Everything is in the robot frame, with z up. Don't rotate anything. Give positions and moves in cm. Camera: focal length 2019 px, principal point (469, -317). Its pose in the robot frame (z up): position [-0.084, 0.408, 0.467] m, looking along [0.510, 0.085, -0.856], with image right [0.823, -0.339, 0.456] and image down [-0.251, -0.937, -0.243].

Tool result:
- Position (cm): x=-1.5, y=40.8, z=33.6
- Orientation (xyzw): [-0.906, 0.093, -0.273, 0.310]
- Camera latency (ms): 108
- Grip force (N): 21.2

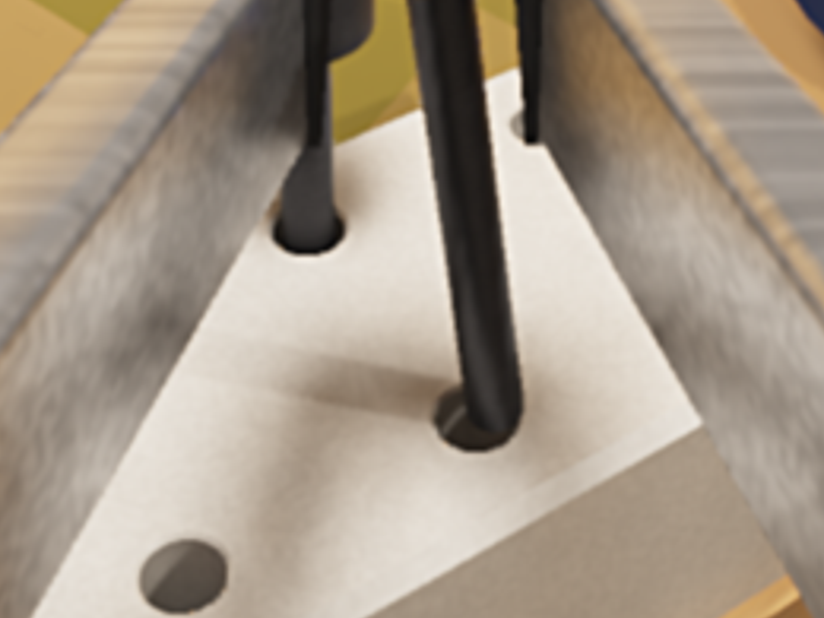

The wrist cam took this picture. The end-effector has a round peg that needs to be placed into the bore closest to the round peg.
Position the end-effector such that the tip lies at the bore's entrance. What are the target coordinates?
x=-1.7, y=40.8, z=33.5
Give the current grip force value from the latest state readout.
21.2 N
